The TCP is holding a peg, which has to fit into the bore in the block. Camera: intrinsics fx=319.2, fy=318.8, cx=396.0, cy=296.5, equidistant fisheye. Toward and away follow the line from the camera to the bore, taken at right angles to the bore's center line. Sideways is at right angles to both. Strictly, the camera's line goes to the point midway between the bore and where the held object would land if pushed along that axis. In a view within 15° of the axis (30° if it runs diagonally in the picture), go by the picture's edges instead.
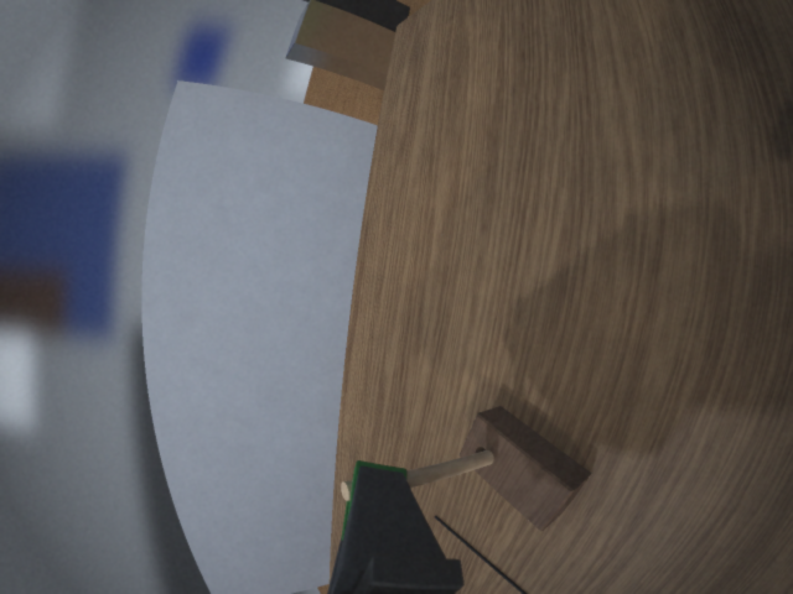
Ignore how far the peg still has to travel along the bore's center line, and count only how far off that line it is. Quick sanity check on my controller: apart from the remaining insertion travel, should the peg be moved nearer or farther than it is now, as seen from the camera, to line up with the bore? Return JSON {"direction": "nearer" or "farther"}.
{"direction": "farther"}
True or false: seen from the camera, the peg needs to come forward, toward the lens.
False
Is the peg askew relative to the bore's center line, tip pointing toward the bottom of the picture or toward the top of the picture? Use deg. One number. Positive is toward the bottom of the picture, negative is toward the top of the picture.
5
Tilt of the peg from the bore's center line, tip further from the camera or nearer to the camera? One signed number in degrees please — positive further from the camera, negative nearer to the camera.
-1
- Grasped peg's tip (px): [488, 457]
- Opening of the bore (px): [481, 454]
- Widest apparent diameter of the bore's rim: 16 px
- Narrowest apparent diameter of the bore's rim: 11 px
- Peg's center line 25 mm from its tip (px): [446, 469]
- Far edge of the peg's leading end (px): [483, 459]
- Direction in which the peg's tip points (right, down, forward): [0.86, 0.10, 0.50]
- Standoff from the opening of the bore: 2.6 mm
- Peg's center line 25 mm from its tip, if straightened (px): [448, 474]
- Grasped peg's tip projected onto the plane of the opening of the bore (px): [491, 455]
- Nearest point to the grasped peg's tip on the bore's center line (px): [477, 456]
